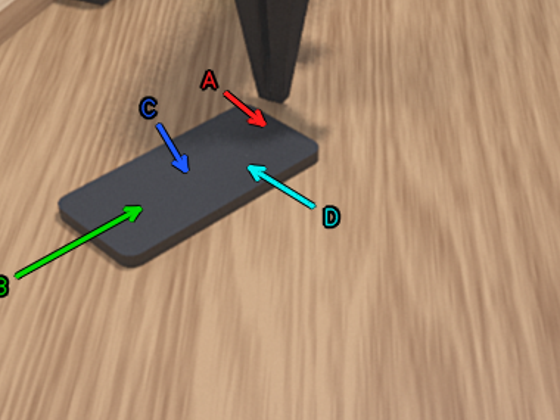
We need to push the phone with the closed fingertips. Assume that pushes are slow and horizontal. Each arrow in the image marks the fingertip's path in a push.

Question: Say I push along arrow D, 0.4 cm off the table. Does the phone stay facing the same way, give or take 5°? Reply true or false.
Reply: false

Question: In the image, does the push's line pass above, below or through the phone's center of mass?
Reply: Above it

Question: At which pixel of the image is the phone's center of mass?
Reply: (192, 179)

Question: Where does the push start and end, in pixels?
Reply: From (312, 206) to (250, 167)
